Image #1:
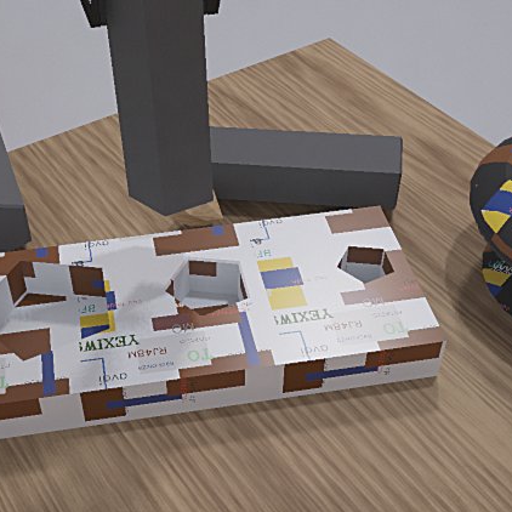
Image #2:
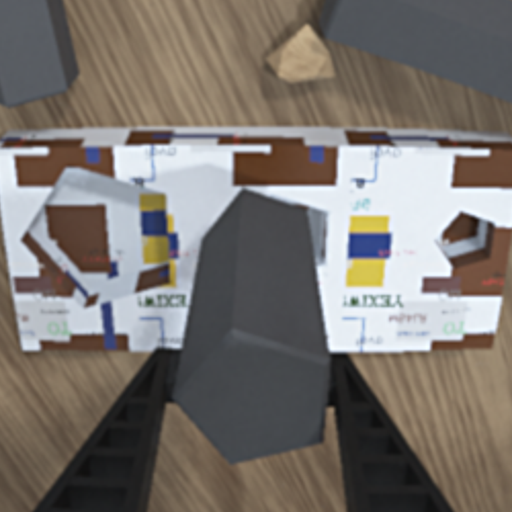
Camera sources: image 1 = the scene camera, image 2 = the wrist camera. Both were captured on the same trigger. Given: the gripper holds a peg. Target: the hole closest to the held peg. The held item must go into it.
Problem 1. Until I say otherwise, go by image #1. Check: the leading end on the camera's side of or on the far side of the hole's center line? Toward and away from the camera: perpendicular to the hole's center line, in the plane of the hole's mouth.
far side
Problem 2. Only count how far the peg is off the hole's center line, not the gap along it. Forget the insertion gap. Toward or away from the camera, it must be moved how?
Toward the camera
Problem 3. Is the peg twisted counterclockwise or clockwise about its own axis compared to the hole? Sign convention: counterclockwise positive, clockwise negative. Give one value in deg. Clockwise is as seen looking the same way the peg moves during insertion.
-1
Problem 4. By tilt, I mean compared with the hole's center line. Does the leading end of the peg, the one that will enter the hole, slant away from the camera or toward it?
toward
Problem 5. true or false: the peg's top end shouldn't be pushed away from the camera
true
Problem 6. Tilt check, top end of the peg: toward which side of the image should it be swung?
Right
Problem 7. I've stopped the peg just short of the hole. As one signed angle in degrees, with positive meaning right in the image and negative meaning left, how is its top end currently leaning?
-2°
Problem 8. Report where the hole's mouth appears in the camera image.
(208, 283)
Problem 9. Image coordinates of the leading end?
(173, 192)
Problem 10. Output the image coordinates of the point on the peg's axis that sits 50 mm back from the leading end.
(163, 82)
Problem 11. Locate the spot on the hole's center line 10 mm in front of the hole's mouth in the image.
(207, 266)
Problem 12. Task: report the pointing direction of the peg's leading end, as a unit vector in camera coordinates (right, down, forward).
[0.06, 0.74, 0.67]
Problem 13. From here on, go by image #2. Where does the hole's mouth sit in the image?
(285, 239)
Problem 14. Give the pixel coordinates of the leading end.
(259, 238)
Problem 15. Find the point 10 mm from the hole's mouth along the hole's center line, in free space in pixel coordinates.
(287, 251)
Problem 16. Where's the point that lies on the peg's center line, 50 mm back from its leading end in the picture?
(258, 306)
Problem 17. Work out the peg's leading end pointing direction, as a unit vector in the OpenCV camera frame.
[0.00, -0.40, 0.92]
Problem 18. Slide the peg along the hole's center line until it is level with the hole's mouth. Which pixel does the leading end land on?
(257, 194)
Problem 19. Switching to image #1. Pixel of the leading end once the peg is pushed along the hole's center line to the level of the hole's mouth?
(177, 258)
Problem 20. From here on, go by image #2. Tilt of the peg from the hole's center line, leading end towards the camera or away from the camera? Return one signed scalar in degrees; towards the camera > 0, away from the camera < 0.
-5
